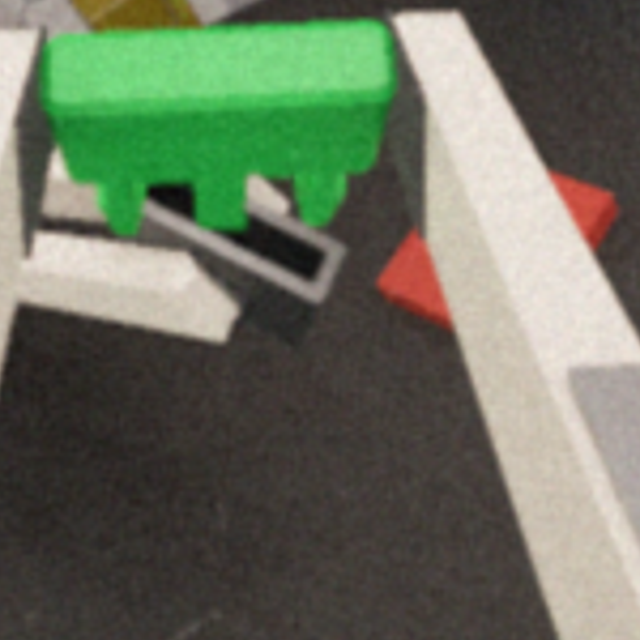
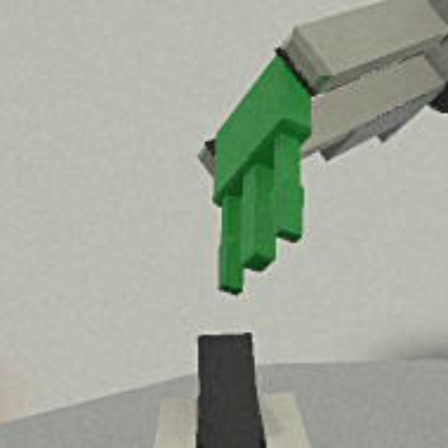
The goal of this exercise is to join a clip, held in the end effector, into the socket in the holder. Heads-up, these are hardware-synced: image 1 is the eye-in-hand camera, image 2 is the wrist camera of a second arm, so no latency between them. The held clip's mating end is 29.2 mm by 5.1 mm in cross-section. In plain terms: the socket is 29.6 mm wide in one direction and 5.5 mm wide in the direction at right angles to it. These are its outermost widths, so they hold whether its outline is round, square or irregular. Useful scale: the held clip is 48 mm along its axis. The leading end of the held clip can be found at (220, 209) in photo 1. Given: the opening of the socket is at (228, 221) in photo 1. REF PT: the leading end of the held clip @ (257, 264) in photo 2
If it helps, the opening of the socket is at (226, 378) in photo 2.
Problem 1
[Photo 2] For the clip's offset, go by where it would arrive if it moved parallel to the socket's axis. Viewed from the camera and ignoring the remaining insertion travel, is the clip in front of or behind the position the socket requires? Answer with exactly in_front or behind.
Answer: behind

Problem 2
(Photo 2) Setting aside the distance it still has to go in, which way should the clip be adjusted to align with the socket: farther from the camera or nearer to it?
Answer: Nearer

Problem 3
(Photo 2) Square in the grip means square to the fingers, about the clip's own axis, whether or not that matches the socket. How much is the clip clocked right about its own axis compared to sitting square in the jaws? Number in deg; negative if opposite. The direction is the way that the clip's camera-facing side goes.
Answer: 0

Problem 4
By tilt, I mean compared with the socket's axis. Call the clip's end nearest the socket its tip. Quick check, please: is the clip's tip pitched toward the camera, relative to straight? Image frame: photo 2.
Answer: No

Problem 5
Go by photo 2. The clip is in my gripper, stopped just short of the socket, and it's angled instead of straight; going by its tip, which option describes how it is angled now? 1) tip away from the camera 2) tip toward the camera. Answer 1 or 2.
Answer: 1

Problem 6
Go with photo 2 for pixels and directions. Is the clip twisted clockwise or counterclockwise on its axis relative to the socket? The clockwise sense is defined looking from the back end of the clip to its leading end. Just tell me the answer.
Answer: counterclockwise

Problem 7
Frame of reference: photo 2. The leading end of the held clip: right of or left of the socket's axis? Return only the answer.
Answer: right

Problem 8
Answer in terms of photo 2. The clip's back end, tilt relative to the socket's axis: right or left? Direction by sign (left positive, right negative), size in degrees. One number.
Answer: -5
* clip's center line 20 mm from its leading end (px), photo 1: (220, 158)
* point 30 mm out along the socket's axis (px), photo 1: (244, 140)
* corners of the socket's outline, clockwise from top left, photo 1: (147, 159), (329, 251), (314, 286), (129, 191)
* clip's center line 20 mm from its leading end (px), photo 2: (258, 188)
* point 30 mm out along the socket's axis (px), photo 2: (218, 247)
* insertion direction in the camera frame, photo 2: [0.06, 0.83, -0.55]
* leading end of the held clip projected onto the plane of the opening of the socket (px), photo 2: (268, 378)
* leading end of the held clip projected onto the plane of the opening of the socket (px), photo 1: (209, 272)
